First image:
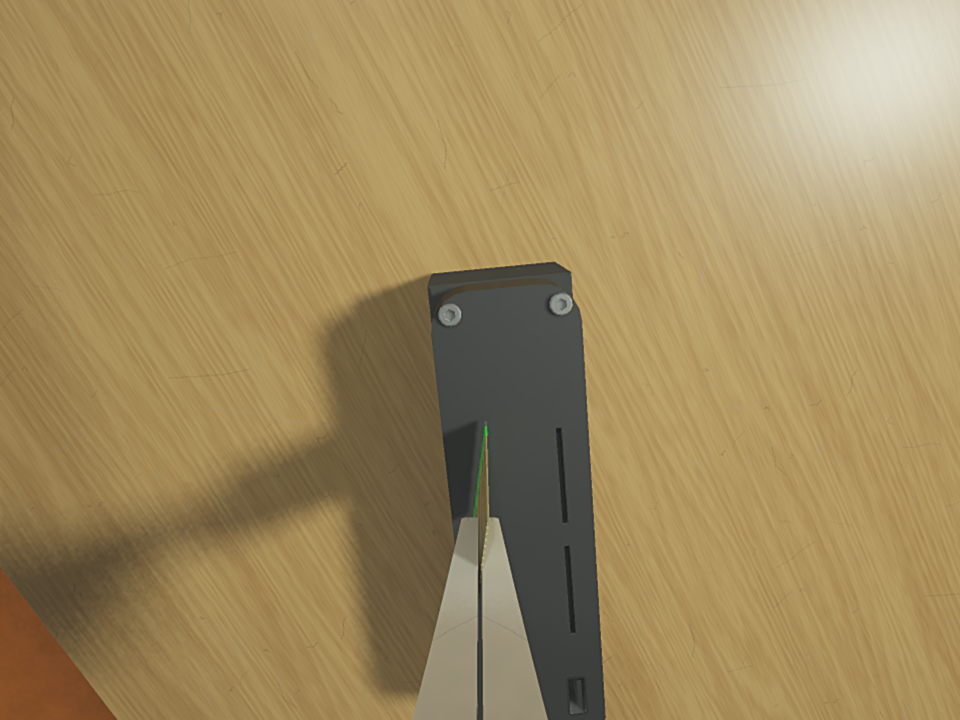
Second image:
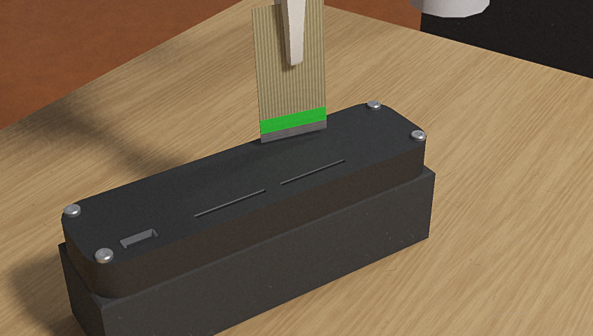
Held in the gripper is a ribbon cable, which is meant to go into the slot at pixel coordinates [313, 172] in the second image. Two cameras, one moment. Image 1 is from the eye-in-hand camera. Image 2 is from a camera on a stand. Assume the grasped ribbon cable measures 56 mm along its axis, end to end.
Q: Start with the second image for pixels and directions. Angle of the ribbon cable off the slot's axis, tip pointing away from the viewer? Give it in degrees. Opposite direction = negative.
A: -1
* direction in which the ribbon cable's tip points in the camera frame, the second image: [0.04, 0.83, 0.55]

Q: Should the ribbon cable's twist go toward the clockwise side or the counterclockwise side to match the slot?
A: counterclockwise
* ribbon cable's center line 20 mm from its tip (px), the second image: [292, 90]
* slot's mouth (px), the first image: [561, 476]
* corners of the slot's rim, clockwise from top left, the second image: [280, 183], [343, 159], [345, 161], [282, 185]
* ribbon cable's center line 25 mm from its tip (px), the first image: [479, 511]

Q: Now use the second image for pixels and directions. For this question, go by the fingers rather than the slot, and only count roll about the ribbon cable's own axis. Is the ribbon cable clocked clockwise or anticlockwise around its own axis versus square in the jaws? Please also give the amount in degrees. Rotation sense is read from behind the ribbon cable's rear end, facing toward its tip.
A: 7° clockwise
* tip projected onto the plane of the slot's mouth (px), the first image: [479, 465]
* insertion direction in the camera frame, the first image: [-0.03, -0.23, 0.97]
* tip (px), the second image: [294, 135]
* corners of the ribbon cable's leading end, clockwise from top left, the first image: [484, 423], [486, 423], [475, 513], [473, 512]

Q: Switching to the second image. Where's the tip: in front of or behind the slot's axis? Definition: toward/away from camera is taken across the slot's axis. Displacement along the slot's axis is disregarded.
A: behind

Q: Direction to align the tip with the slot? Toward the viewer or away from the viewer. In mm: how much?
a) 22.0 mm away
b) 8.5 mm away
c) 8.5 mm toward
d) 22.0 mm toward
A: d

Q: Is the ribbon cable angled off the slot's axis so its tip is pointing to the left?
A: no

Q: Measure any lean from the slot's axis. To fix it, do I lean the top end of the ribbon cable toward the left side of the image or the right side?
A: Right side
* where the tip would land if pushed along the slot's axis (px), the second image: [294, 140]
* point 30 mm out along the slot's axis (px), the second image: [314, 103]
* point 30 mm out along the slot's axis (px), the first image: [580, 527]
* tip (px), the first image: [479, 468]
